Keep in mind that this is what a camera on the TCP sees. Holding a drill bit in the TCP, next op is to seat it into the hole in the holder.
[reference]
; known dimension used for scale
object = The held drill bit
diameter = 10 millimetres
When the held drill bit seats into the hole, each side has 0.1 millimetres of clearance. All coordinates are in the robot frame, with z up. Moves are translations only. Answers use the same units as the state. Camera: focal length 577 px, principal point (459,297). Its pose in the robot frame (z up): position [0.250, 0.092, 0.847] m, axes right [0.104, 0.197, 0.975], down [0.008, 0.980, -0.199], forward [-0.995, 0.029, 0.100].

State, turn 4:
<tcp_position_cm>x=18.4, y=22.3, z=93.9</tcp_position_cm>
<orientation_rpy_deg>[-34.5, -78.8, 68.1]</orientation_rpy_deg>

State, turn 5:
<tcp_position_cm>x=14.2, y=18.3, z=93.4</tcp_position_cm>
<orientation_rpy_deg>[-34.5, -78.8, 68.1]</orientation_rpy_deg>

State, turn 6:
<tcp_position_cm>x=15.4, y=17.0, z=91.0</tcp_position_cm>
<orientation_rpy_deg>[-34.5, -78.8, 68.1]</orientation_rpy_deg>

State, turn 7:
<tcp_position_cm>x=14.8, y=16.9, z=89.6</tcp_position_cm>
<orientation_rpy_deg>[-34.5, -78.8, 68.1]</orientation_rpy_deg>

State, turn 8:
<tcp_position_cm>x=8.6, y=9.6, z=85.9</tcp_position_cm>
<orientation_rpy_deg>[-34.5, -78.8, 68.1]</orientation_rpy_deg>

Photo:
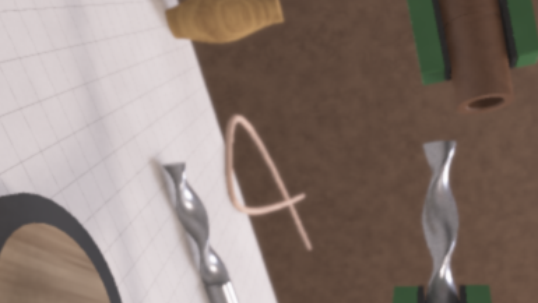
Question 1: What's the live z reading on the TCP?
85.9 cm

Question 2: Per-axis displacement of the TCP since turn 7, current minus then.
x=-6.2, y=-7.3, z=-3.7
